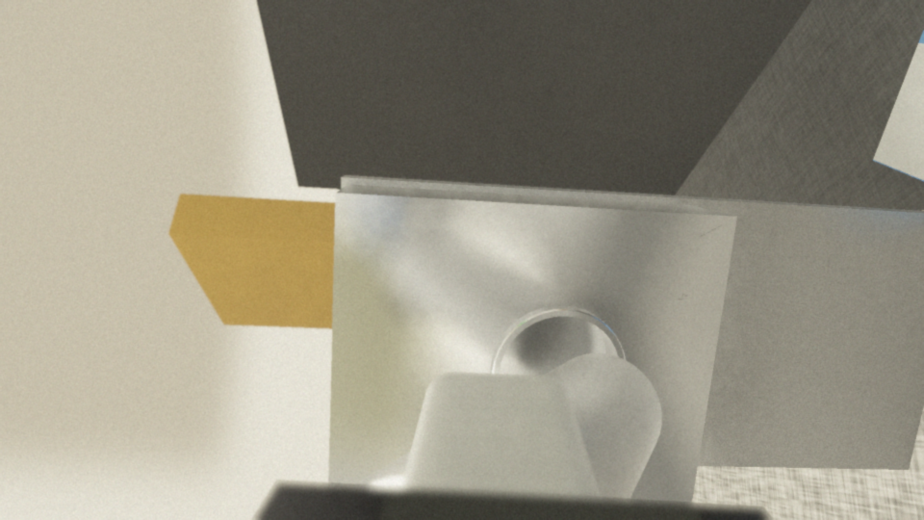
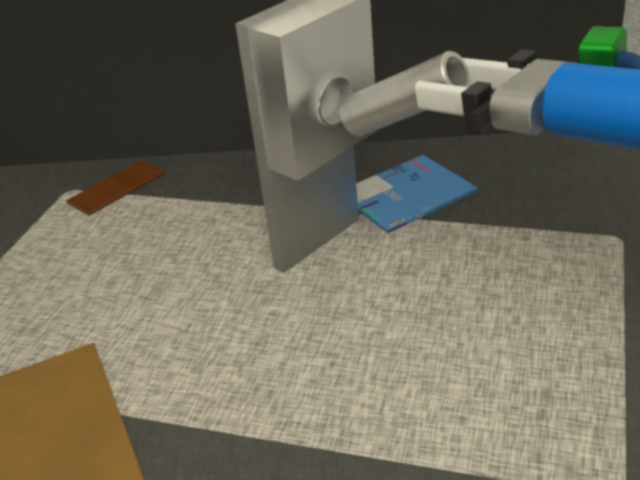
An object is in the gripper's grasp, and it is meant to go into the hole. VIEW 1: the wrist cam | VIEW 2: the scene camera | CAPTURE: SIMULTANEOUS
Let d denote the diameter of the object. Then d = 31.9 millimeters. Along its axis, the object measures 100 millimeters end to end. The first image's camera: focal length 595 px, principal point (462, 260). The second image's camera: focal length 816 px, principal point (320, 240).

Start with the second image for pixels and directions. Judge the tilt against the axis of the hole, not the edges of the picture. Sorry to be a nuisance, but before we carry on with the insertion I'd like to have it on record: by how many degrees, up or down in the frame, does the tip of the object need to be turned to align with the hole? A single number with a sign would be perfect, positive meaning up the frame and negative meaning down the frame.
+30°
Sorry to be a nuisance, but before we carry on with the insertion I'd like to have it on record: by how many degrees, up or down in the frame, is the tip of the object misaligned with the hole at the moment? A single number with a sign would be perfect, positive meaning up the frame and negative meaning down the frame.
-30°
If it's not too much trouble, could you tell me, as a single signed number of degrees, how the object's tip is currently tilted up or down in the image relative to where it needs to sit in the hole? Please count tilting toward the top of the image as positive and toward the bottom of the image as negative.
-30°
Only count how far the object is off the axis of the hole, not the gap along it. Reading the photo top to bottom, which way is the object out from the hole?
Toward the bottom
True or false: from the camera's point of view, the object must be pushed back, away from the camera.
False
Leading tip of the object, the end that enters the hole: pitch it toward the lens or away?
Toward the lens
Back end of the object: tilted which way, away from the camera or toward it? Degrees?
Toward the camera, 11°
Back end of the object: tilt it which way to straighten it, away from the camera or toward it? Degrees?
Away from the camera, 11°
